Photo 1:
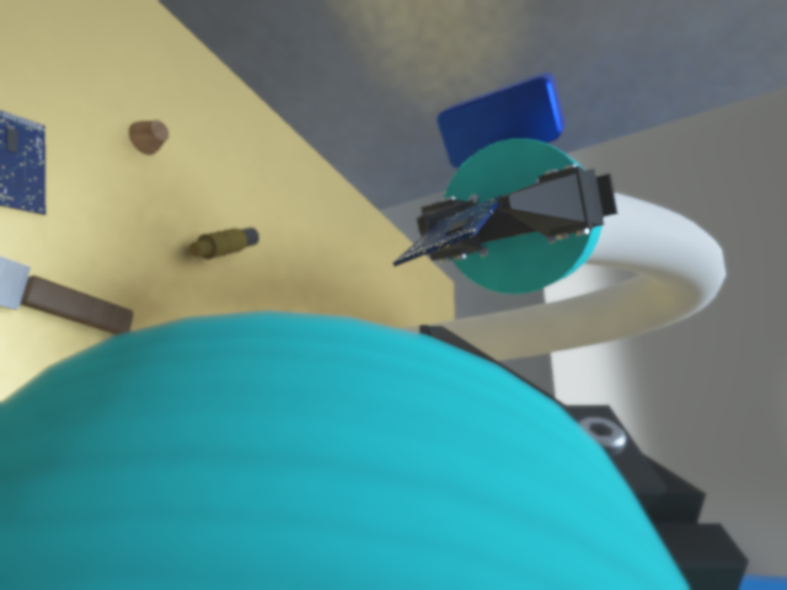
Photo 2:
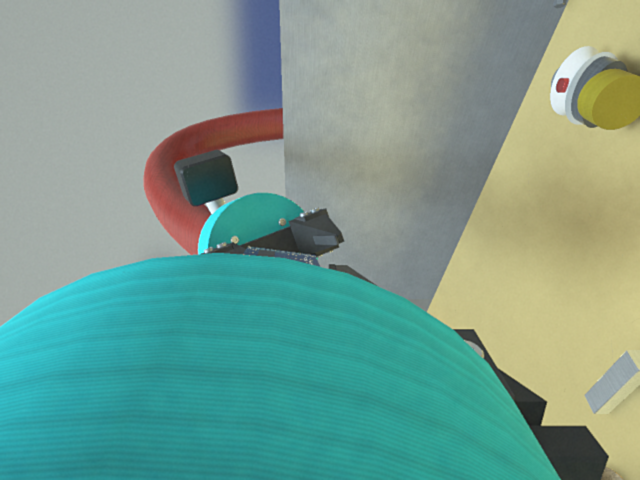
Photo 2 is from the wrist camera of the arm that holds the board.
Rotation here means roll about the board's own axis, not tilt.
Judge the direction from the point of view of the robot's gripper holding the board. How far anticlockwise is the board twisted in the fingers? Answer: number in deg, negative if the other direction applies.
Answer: -8
